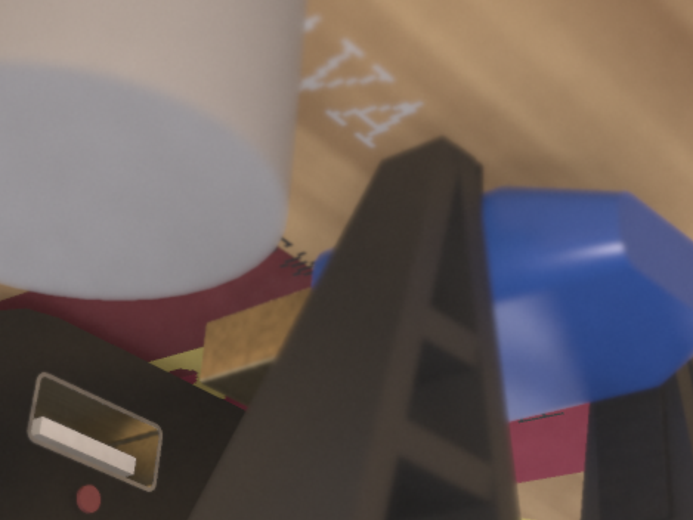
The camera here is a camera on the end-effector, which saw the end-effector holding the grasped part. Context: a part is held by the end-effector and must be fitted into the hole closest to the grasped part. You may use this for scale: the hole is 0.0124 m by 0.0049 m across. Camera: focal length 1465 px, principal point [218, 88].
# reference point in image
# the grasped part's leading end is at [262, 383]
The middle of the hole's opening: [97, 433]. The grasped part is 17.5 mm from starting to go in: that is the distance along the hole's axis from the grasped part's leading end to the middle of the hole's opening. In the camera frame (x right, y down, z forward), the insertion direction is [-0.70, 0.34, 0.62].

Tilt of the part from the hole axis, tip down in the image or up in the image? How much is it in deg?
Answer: 0.0°

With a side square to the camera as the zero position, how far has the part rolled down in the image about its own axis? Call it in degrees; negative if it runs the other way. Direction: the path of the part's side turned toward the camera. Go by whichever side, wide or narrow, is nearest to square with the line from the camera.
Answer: -31.6

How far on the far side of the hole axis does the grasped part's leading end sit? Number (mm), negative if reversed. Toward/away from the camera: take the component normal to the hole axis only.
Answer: 0.0

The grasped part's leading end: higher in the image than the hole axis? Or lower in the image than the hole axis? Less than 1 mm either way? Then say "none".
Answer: none

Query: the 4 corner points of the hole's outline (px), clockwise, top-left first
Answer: [41, 374], [159, 430], [151, 489], [29, 436]

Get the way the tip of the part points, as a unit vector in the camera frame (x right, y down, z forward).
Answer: [-0.70, 0.34, 0.62]

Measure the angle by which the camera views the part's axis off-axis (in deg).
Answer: 48.8°

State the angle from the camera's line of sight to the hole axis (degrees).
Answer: 42.3°

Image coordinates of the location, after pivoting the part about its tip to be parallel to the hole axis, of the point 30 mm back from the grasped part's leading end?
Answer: [644, 270]

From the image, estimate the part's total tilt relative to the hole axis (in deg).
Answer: 0.0°
